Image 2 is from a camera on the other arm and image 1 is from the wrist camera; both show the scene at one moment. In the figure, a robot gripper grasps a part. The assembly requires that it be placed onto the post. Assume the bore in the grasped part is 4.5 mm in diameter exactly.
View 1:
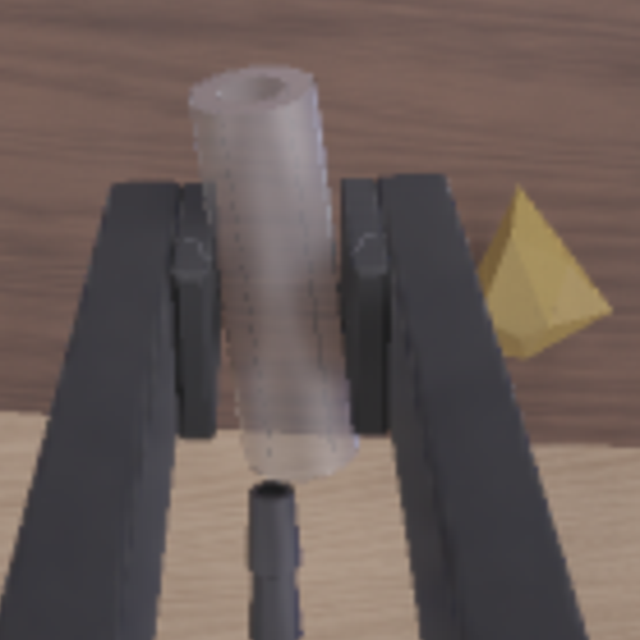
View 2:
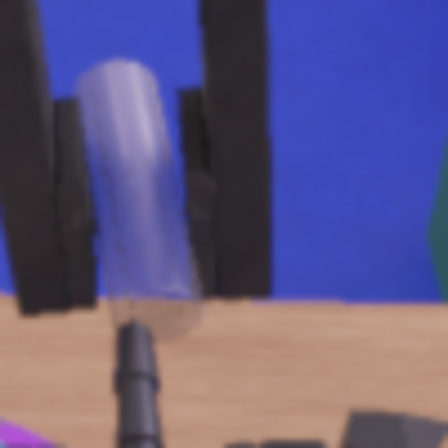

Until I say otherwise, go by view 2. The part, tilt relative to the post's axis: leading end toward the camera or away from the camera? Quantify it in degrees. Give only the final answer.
Away, 7°

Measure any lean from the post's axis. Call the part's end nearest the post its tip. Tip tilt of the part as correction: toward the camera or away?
As correction, the tip should be tilted 7° toward the camera.

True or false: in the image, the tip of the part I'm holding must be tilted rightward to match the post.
False
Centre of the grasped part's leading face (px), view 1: [301, 451]
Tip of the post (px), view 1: [271, 490]
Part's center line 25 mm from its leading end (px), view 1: [258, 137]
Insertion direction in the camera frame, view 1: [0.04, 0.99, 0.16]
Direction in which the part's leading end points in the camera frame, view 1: [0.14, 0.95, 0.27]
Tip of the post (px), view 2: [133, 333]
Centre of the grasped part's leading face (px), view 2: [158, 318]
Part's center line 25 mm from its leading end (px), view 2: [119, 115]
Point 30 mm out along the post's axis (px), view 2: [122, 113]
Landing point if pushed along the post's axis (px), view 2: [160, 339]
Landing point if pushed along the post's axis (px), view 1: [302, 482]
